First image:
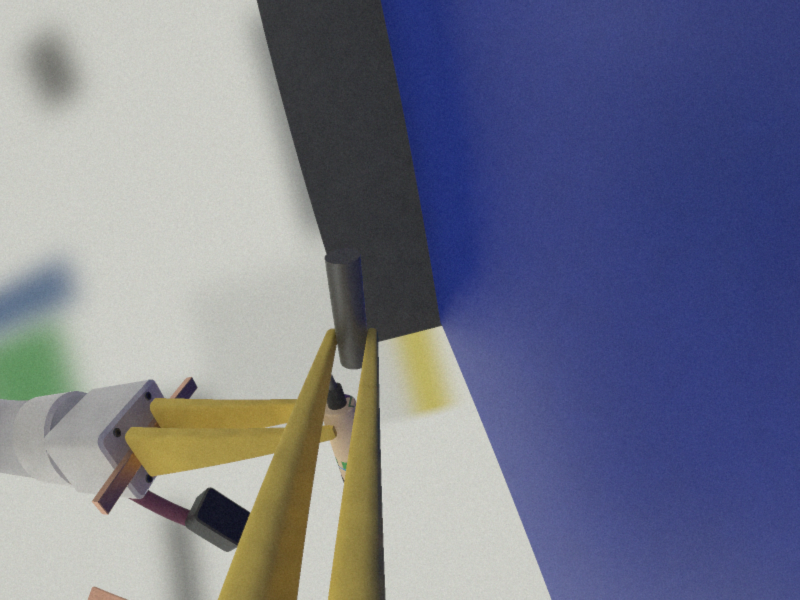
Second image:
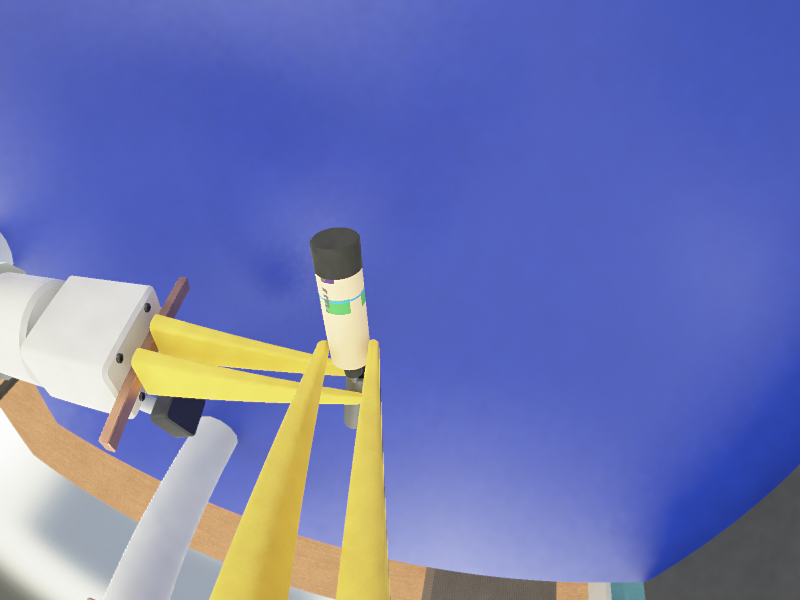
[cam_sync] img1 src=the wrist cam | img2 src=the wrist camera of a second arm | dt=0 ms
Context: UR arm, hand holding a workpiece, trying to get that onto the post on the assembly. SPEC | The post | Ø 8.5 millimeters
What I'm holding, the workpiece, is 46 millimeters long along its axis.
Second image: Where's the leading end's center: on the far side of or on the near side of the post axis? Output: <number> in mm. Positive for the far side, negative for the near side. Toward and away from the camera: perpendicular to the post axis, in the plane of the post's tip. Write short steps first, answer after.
The second image: leading end at [359, 370], post at [355, 380]
The first image: leading end at [355, 359], post at [329, 375]
Let g be the gap along the axis, d the offset away from the second image's camera, and s the offset to the right in the second image
s ≈ 2.6 mm
In the second image it looks -4.4 mm out along the axis: 0.68 g - 0.74 d + 0.01 s = -4.4
In the first image it looks 11.6 mm across the axis (right is positive): 0.87 d + 0.5 s = 11.6
Solving: g = 6.4 mm, d = 11.8 mm
Answer: 11.8
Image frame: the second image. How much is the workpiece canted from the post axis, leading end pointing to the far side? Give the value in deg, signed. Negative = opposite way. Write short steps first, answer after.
Leading end at [359, 370]
30 mm back along its center line: [355, 404]
If it were straight, that would be at [365, 410]
The difference has a component of 6.6 px to the far side
At about 1.51 px/mm, that's 6.6 / 1.51 = 4.4 mm
Its back end leans asin(4.4 / 30) = 8° that way, so its leading end points to the near side
Answer: -8
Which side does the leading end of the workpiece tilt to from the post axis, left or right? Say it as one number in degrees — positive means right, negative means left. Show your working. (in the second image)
Leading end at [359, 370]
30 mm back along its center line: [355, 404]
If it were straight, that would be at [365, 410]
The difference has a component of 8.5 px left
At about 1.94 px/mm, that's 8.5 / 1.94 = 4.4 mm
Its back end leans asin(4.4 / 30) = 8° that way, so its leading end points right
Answer: 8
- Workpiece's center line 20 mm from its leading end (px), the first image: [349, 319]
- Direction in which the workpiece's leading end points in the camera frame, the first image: [0.03, 0.84, 0.54]
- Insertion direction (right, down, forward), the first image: [0.15, 0.91, 0.38]
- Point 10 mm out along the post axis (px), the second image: [357, 395]
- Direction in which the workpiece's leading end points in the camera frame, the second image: [0.14, -0.72, -0.68]
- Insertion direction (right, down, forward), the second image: [-0.03, -0.80, -0.60]
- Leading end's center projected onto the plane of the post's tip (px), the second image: [358, 360]
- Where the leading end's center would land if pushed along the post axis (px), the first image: [358, 373]
